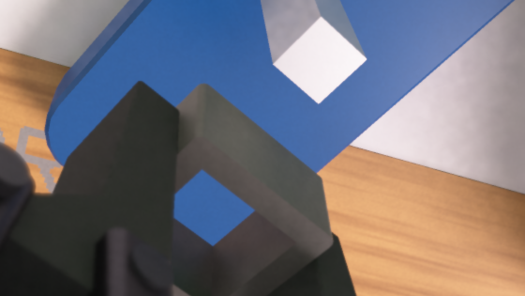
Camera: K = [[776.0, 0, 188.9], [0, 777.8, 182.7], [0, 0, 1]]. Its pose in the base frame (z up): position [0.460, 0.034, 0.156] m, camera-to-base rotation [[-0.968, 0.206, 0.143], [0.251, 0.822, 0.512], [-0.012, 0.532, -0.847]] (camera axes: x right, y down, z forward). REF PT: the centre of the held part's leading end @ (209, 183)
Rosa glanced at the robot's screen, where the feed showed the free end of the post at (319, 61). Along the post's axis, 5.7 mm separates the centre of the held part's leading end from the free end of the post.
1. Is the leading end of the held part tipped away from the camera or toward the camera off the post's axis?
toward

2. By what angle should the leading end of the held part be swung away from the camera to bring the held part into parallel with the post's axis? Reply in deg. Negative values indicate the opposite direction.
2

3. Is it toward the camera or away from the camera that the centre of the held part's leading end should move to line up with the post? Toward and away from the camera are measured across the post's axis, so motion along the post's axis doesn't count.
toward

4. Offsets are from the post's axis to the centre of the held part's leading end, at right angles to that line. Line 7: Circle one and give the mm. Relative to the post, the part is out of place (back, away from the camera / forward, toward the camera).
Back, away from the camera, 14 mm

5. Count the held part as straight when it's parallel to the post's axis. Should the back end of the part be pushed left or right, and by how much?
Right, 2°

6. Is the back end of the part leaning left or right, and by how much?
Left, 2°

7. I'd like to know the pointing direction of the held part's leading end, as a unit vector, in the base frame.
[-0.04, -0.03, -1.00]

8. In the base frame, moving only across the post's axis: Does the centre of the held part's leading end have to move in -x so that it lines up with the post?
yes

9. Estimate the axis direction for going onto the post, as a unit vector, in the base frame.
[0.00, 0.00, -1.00]

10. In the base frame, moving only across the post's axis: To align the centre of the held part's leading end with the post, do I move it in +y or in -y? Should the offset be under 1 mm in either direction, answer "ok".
-y

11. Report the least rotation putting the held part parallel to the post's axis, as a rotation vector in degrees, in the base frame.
[2, -2, 0]

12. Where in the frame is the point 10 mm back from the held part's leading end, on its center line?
(207, 225)

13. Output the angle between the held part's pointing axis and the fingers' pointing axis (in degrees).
3°

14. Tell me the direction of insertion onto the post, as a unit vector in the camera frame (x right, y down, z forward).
[0.01, -0.53, 0.85]

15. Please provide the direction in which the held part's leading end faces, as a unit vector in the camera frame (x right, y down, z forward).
[0.04, -0.56, 0.83]

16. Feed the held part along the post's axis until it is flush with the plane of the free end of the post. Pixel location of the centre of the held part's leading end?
(208, 163)

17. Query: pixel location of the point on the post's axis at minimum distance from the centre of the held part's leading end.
(325, 78)

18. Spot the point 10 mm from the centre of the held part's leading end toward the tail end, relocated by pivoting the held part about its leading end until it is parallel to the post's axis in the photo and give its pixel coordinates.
(209, 222)
